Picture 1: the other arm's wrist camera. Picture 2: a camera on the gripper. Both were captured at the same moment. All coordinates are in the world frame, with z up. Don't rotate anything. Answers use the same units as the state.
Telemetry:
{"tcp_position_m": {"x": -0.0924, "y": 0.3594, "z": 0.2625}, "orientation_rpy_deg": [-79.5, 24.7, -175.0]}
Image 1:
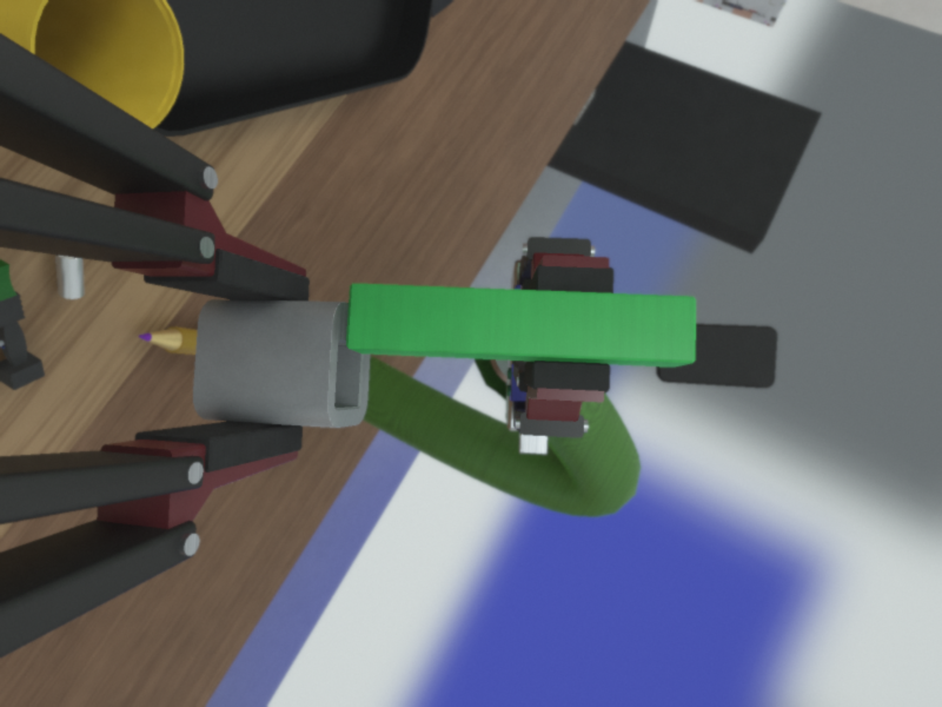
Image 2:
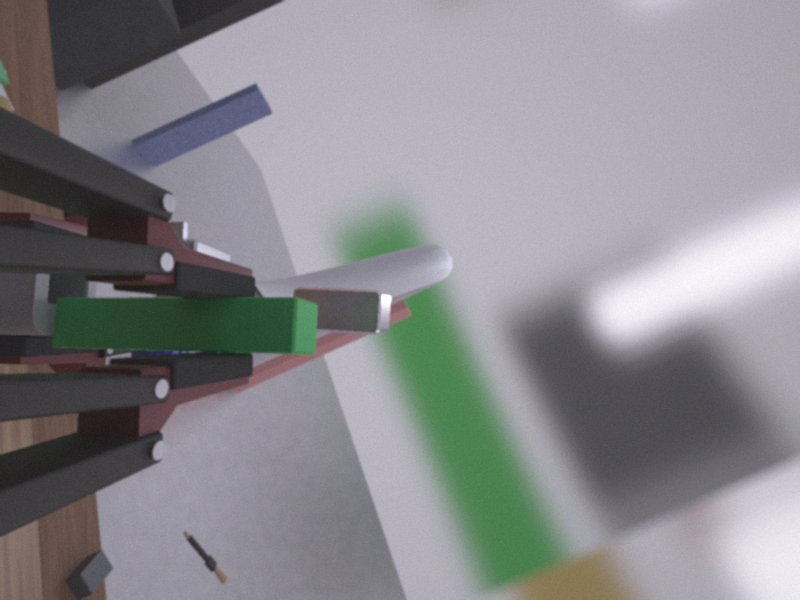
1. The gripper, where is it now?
{"x": -0.0924, "y": 0.3594, "z": 0.2625}
